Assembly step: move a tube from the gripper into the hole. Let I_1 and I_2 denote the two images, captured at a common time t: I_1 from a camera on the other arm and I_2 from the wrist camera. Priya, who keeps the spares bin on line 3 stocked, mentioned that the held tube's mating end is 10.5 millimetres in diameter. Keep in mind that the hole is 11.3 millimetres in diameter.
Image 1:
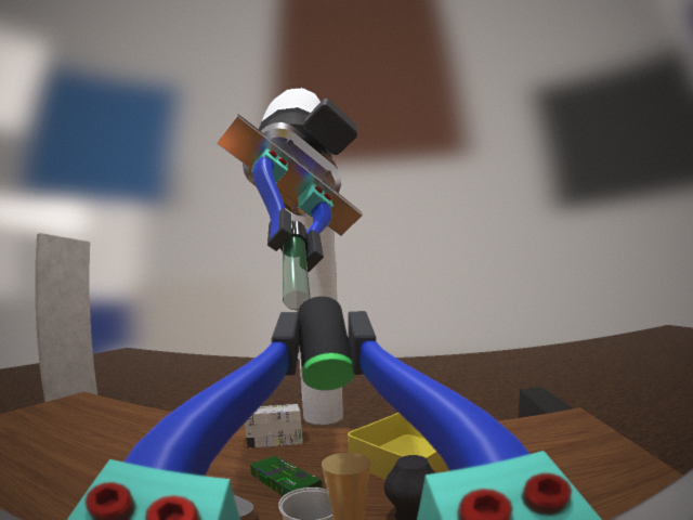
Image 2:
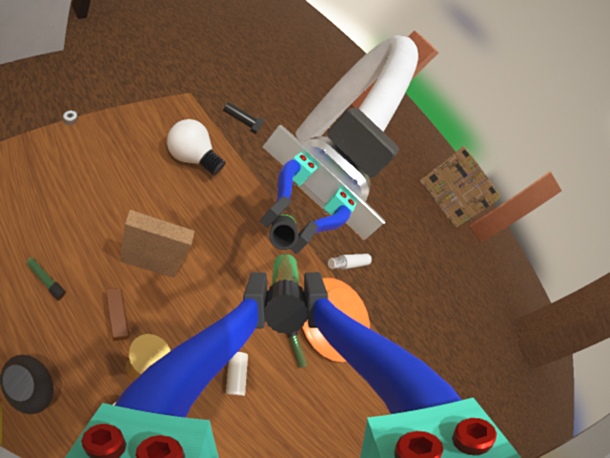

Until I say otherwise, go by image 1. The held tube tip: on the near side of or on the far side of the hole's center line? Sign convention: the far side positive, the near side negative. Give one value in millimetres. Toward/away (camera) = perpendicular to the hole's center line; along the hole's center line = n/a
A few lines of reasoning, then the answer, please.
Tip at (296,300), hole at (319,312)
Gap along the axis ≈ 15.1 mm
Pushed straight in, it lands at (298,329)
Its miss has a component of 14.9 px to the far side
Scale that way ≈ 2.15 px/mm
Offset = 14.9 / 2.15 = 6.9 mm
Final answer: 6.9
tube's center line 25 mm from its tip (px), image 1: (294,262)
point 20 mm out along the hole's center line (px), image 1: (315,276)
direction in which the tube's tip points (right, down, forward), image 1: [0.15, 0.55, -0.82]
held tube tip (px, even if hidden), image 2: (285,264)
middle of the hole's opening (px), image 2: (283,235)
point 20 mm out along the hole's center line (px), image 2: (283,244)
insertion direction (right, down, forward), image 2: [-0.07, -0.16, 0.99]
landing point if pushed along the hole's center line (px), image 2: (285,256)
